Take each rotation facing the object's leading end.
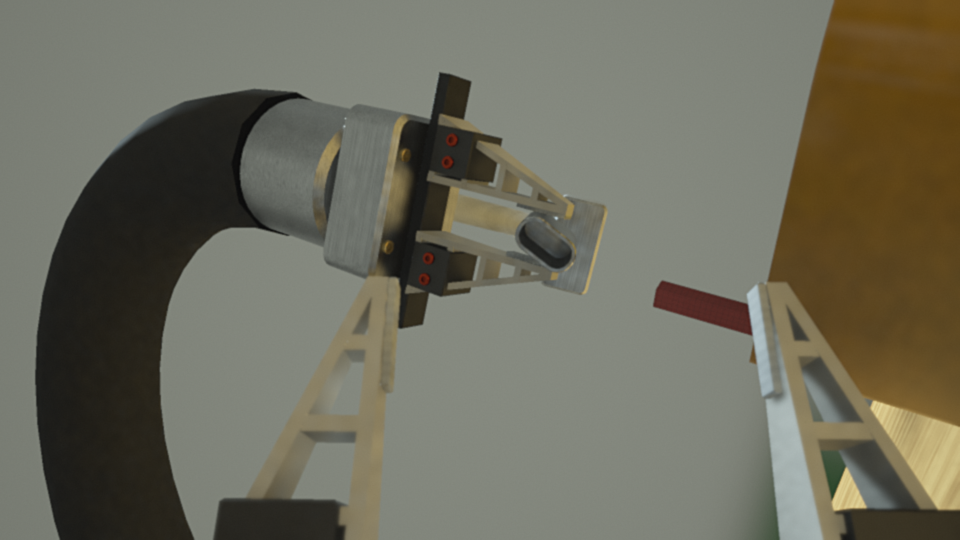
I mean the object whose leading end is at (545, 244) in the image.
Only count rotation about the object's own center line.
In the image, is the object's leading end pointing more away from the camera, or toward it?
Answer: toward

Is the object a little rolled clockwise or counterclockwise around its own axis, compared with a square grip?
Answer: clockwise
